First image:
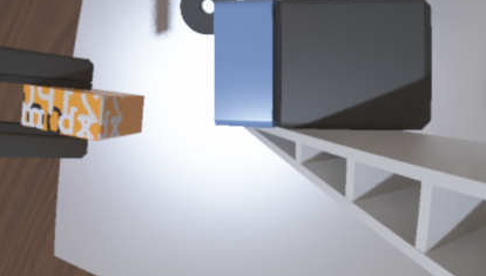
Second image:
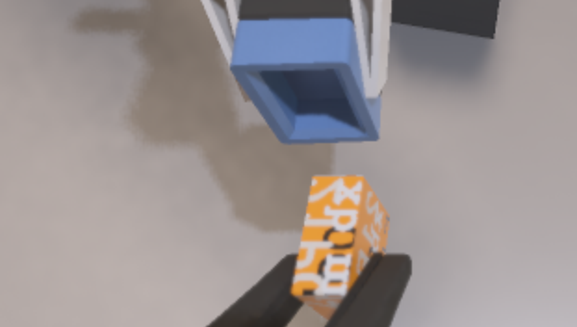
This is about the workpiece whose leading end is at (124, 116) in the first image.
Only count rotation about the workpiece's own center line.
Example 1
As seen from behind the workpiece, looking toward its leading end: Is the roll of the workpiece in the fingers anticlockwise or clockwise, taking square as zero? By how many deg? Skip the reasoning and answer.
0.1 degrees clockwise
